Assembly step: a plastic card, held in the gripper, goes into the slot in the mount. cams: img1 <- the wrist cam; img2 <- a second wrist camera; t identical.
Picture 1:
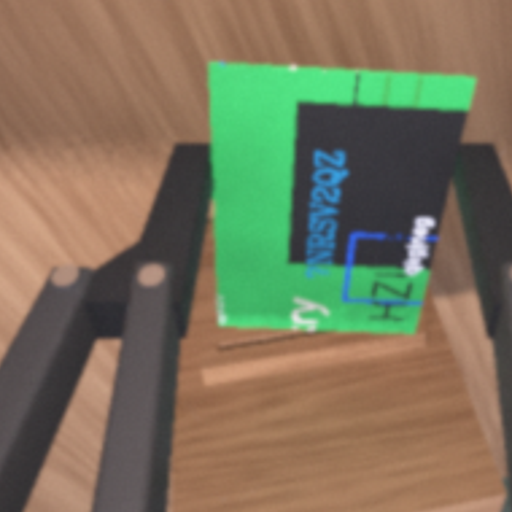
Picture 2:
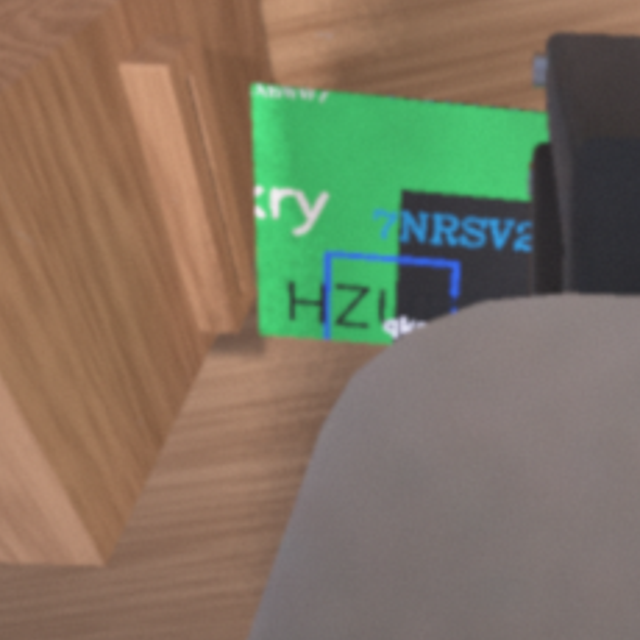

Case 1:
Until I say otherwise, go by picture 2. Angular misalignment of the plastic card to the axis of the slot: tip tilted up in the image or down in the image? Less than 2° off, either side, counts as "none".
Up

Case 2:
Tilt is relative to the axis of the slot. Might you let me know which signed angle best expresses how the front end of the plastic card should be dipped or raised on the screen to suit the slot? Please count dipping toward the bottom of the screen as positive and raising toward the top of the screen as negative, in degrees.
+3°

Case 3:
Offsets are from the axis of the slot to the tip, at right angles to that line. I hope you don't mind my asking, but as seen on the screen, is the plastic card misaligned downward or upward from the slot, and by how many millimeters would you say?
Downward, 3.4 mm

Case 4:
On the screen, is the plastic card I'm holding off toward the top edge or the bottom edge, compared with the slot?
bottom

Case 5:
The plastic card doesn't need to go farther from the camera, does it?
Yes, it does.

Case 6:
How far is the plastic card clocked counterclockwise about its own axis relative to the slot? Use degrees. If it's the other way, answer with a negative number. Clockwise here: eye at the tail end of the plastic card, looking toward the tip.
-11

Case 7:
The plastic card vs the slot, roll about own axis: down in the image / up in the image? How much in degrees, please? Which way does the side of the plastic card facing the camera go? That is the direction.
Up, 11°

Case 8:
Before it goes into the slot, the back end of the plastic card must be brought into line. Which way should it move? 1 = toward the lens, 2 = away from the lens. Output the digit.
1

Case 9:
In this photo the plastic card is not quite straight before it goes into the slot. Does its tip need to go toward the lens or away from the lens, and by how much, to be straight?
Away from the lens, 3°

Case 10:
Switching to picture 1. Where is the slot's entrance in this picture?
x=314, y=331

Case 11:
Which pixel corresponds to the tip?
x=317, y=328

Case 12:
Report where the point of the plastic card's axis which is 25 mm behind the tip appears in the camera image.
x=323, y=269

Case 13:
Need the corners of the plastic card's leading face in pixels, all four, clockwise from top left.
x=223, y=323, x=409, y=331, x=409, y=334, x=223, y=326

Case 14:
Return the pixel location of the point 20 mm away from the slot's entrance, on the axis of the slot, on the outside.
x=313, y=288

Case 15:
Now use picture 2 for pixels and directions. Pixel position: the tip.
x=256, y=217

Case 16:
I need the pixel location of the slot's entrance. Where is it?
x=219, y=198

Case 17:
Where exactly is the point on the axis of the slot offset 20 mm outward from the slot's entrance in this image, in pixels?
x=321, y=202

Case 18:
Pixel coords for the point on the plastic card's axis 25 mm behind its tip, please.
x=388, y=229

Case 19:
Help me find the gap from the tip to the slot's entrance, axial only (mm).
9.1 mm

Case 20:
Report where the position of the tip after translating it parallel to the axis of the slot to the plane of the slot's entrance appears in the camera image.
x=208, y=215

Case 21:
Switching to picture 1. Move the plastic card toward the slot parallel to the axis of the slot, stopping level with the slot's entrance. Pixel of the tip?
x=317, y=347
